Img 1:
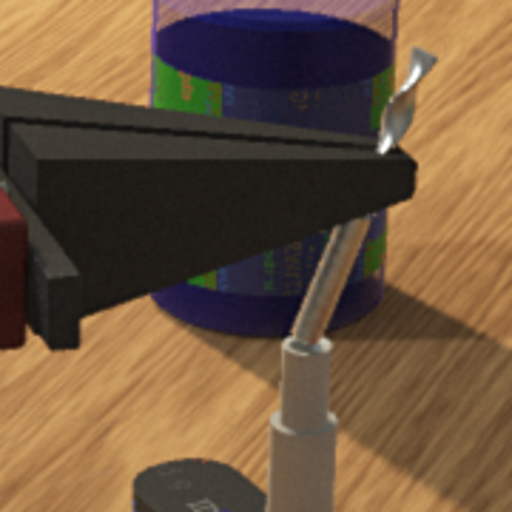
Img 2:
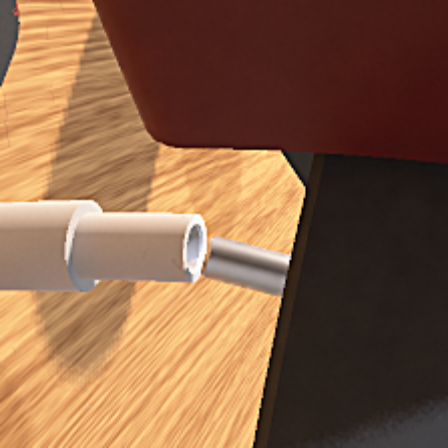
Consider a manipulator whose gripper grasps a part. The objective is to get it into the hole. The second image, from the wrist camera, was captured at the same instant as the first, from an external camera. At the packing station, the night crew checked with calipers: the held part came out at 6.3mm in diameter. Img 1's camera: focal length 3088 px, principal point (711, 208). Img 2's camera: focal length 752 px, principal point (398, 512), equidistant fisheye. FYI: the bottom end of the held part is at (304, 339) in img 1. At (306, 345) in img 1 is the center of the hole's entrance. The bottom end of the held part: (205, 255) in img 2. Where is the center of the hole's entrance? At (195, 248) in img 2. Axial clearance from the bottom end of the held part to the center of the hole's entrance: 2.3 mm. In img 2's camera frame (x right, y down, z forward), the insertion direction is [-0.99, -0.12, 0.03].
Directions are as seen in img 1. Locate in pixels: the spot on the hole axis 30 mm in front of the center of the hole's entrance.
(312, 212)

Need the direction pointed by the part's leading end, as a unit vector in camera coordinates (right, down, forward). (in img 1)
[-0.40, 0.89, 0.21]

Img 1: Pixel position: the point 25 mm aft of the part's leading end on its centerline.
(349, 232)

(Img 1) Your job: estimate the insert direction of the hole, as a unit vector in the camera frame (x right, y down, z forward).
[-0.09, 0.92, 0.37]

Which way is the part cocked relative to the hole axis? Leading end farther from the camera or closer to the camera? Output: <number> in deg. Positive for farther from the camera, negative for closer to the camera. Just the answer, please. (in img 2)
-17

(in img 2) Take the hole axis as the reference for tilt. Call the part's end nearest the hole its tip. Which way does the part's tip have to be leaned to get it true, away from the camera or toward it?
Away

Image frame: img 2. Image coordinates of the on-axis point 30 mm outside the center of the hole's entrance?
(403, 262)

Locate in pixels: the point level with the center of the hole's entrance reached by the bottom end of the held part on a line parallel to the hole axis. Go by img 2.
(189, 255)

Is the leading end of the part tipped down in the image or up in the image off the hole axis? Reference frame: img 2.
up

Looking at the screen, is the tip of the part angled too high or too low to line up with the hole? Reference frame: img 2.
Too high

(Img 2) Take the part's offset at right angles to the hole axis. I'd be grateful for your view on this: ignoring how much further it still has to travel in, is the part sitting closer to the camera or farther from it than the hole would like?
closer

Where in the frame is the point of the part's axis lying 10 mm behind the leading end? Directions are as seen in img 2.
(273, 273)

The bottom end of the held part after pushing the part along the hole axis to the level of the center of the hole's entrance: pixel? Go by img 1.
(304, 349)

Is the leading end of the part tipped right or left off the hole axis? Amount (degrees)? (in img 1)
19° left

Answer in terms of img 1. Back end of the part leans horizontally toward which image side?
Right
